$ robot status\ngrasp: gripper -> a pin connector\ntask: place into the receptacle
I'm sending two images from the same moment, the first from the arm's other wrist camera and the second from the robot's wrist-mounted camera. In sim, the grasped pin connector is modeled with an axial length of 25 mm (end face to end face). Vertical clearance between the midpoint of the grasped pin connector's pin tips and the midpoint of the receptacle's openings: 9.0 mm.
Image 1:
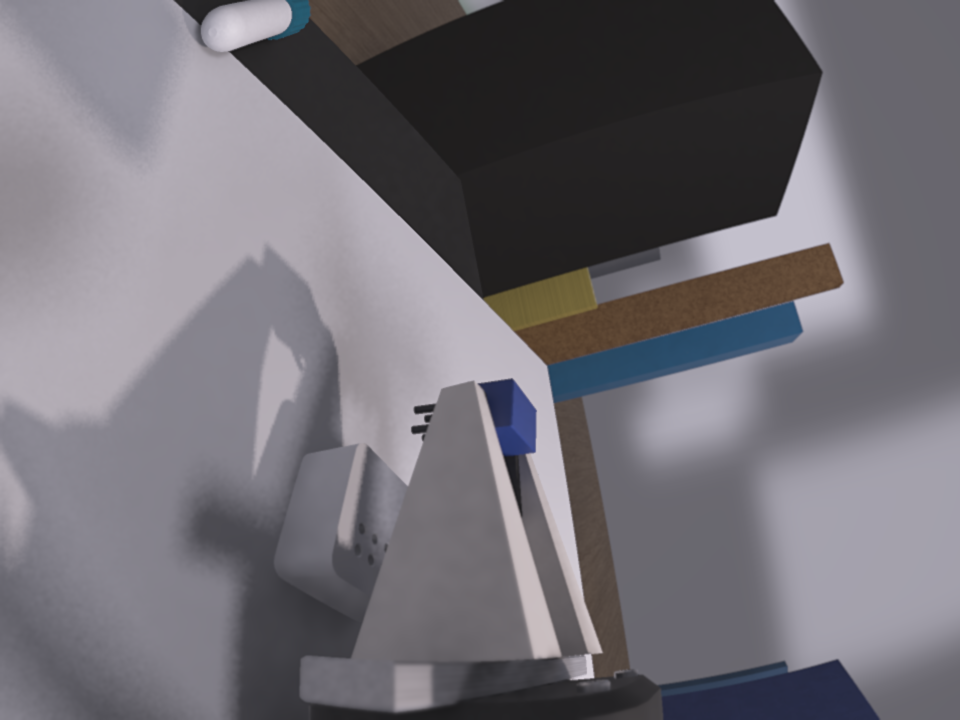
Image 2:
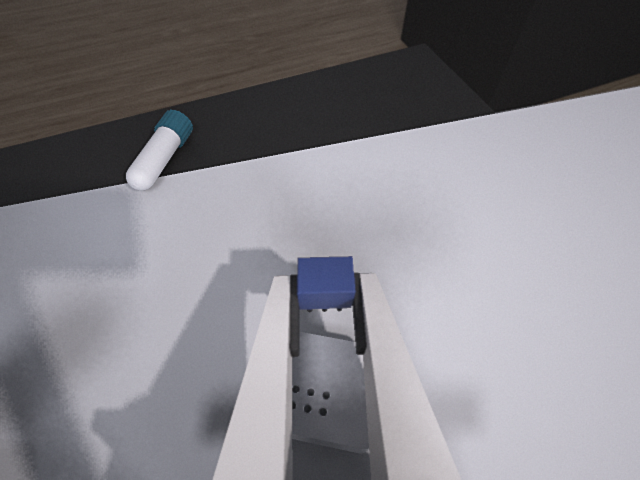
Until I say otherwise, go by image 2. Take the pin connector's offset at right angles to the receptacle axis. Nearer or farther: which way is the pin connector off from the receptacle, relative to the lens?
Farther
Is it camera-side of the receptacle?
No.
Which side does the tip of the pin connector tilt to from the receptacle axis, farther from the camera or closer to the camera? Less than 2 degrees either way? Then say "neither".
Farther
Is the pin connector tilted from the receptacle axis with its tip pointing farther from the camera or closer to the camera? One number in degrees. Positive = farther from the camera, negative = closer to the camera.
6
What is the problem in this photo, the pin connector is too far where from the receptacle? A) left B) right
B
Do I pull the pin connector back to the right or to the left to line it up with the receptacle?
left
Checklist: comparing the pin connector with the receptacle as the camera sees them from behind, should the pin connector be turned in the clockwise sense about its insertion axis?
Yes
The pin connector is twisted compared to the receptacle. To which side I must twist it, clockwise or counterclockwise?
Clockwise
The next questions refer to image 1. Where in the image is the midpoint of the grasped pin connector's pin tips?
(424, 428)
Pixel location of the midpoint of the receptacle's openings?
(373, 549)
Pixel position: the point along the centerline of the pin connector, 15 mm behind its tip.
(482, 422)
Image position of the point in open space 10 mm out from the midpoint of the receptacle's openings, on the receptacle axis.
(413, 545)
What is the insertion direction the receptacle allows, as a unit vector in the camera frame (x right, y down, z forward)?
[-0.92, 0.24, 0.32]
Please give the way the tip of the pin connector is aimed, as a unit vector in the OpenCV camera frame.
[-0.92, 0.15, 0.37]
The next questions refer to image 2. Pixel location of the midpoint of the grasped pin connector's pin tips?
(324, 301)
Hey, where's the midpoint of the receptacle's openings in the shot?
(309, 400)
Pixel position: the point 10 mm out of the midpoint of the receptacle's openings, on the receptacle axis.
(308, 393)
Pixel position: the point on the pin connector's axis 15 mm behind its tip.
(325, 286)
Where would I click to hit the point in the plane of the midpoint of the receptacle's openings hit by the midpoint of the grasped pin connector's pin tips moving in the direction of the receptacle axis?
(324, 312)
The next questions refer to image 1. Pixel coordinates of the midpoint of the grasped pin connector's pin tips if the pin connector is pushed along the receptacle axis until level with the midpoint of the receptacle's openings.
(393, 435)
